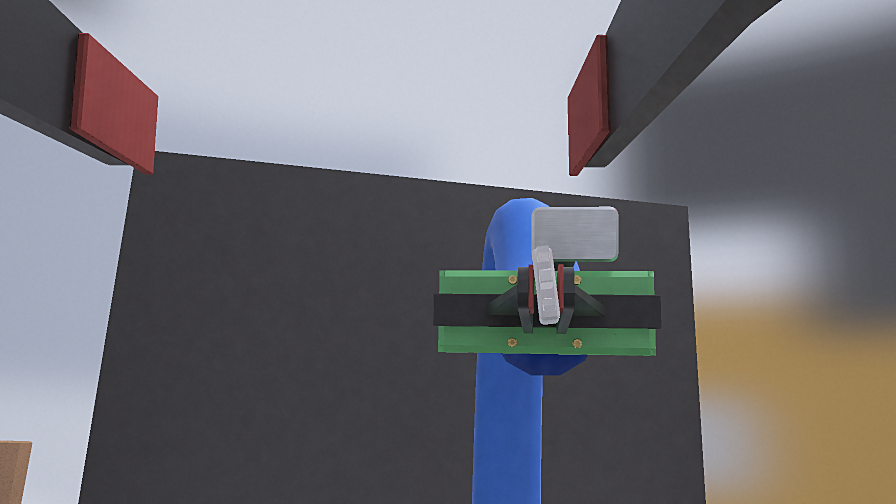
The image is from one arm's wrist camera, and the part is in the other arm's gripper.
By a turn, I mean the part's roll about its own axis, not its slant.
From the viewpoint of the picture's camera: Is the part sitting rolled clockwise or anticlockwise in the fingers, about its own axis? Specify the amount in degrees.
7° anticlockwise
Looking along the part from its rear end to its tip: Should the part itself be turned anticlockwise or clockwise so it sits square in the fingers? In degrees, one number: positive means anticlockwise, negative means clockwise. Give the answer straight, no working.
7
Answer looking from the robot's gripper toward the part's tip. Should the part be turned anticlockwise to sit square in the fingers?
yes
